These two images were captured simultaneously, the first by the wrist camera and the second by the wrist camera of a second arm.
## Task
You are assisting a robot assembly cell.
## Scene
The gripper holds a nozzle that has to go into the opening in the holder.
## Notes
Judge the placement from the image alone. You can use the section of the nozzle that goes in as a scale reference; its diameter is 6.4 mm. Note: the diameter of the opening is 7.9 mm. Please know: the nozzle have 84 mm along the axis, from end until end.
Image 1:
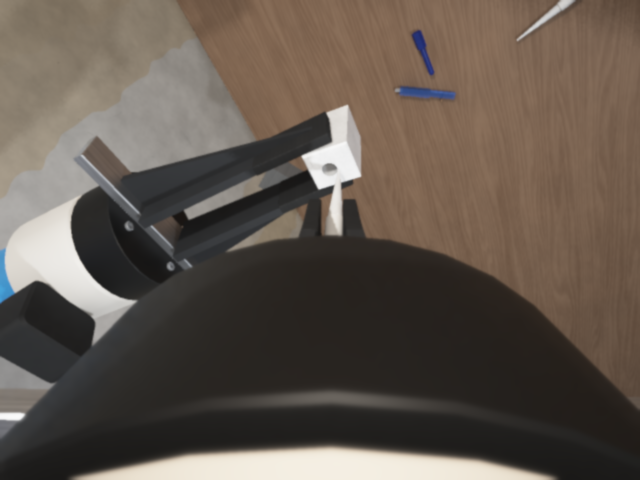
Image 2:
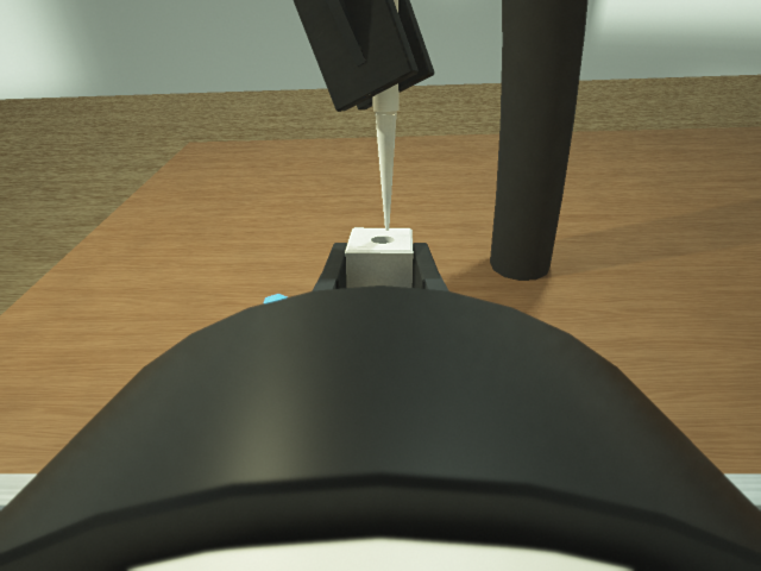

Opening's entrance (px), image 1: [329, 169]
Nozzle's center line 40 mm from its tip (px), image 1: [334, 224]
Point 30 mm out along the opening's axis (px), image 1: [326, 207]
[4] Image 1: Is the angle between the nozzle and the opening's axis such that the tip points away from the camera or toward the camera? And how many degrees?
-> 0°
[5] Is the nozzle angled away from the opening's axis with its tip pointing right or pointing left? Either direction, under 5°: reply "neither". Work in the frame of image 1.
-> neither
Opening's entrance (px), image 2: [382, 239]
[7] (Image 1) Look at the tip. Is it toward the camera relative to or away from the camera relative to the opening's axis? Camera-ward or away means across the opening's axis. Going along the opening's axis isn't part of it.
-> Toward
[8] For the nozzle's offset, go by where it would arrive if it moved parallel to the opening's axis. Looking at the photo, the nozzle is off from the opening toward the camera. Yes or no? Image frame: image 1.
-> Yes
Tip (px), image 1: [339, 171]
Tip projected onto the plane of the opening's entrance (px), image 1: [339, 169]
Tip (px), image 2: [387, 230]
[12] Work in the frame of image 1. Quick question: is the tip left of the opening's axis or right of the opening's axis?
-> Right
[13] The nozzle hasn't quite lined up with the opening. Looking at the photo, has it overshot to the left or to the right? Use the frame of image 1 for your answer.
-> It has overshot to the right.
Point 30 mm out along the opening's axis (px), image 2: [382, 144]
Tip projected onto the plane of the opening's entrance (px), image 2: [387, 235]
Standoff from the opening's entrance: 1.8 mm
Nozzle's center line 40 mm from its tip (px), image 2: [385, 101]
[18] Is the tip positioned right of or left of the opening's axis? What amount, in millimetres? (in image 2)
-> Right, 1.5 mm
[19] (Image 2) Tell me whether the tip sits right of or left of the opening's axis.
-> Right
